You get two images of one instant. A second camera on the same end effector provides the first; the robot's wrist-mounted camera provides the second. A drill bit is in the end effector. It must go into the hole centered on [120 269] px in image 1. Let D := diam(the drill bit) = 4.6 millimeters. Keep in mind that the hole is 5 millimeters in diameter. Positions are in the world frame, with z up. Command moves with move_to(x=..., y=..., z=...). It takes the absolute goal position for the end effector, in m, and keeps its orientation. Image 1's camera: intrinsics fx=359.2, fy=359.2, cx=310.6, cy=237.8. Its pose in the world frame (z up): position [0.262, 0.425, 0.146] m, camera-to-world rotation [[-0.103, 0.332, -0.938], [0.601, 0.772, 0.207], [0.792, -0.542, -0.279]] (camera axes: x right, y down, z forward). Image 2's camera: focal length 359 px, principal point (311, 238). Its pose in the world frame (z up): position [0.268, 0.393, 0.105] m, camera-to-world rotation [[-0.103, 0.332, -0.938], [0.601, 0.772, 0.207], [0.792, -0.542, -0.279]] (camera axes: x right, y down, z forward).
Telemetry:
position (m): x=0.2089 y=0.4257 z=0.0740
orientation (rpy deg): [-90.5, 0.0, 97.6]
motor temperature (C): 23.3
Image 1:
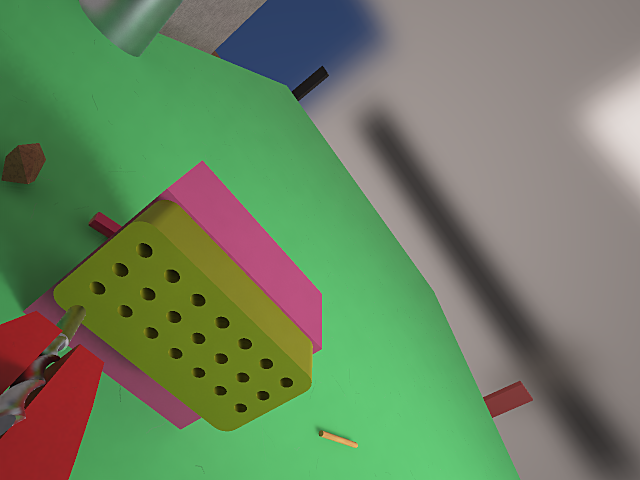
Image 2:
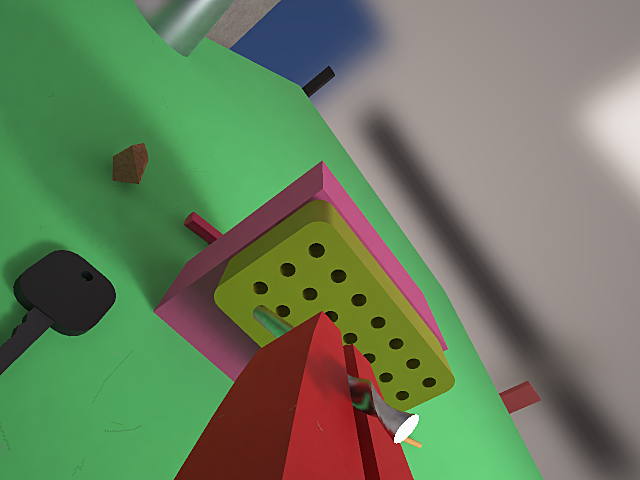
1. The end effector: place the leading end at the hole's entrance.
move_to(x=0.1954, y=0.4233, z=0.0830)
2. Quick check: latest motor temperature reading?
23.3 C
